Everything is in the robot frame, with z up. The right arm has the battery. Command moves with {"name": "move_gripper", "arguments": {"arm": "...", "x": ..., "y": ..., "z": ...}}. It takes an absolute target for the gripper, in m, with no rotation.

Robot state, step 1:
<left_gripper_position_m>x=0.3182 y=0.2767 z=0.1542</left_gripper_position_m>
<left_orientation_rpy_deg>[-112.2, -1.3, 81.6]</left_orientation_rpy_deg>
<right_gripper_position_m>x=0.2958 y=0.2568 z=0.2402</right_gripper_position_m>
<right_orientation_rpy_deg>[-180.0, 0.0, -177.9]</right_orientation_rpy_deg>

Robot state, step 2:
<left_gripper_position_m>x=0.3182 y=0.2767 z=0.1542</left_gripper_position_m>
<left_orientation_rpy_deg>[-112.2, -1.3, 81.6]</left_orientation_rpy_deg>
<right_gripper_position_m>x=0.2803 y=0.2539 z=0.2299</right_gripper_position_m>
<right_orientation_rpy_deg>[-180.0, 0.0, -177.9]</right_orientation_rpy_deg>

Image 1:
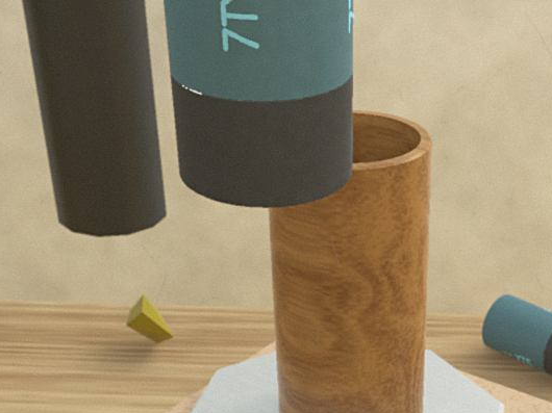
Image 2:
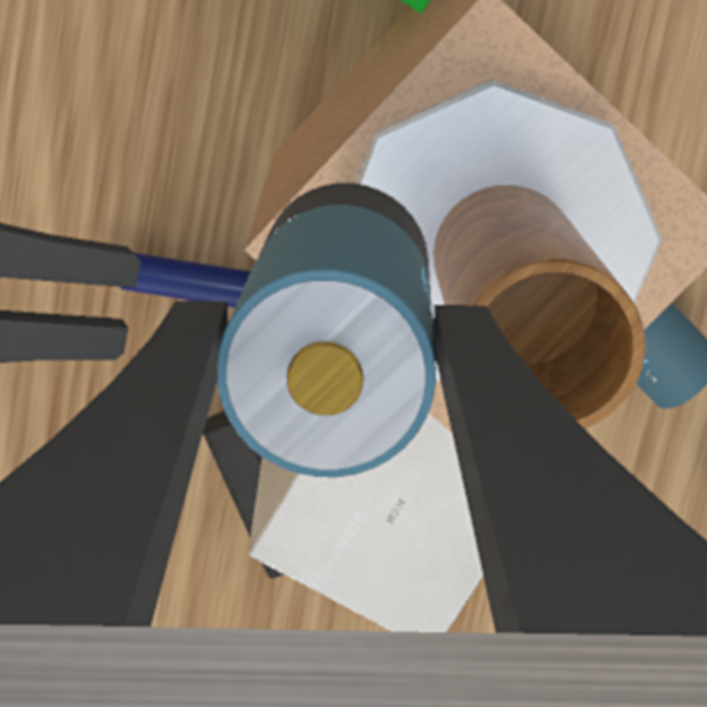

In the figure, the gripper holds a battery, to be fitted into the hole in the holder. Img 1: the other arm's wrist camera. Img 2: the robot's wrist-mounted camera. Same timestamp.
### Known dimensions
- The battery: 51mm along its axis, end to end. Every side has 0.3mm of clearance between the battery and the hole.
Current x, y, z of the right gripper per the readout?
x=0.2803 y=0.2539 z=0.2299

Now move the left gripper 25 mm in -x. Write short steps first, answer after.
Now at x=0.3182 y=0.2767 z=0.1542
Move by x=-0.0250 y=0.0000 z=0.0000
x: 0.3182 - 0.0250 = 0.2932
y: 0.2767 + 0.0000 = 0.2767
z: 0.1542 + 0.0000 = 0.1542
So: {"name": "move_gripper", "arguments": {"arm": "left", "x": 0.2932, "y": 0.2767, "z": 0.1542}}

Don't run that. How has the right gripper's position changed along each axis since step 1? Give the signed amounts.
x=-0.0155 y=-0.0029 z=-0.0103
